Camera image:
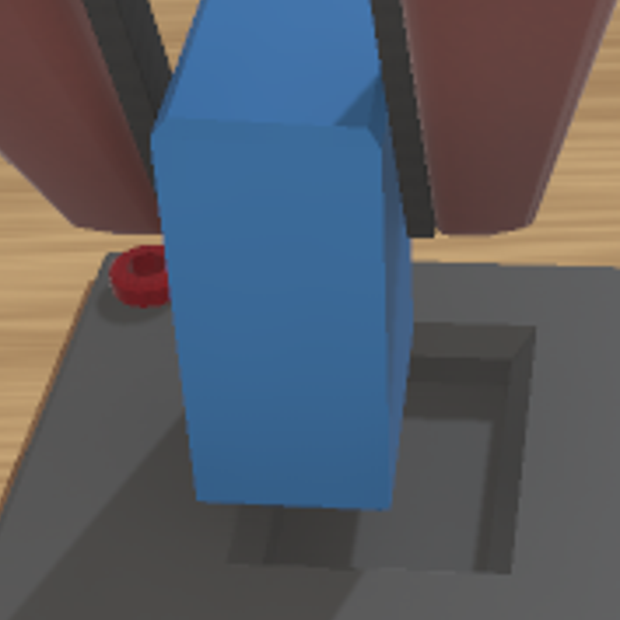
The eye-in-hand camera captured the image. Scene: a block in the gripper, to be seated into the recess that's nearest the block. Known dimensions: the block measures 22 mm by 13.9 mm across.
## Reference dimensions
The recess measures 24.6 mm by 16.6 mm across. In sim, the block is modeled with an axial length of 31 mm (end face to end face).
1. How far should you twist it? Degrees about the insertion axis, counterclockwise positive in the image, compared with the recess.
-2.5

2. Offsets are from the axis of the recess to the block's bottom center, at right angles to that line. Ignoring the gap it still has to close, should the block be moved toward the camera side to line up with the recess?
Yes

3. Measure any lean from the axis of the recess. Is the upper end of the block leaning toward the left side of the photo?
No

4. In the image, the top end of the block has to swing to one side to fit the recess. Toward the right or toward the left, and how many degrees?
Toward the left, 3.6°

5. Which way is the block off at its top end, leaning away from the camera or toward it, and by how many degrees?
Away from the camera, 2.0°

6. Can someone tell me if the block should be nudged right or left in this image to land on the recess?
It should be nudged right.

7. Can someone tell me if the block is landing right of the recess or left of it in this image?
It's landing left of it.
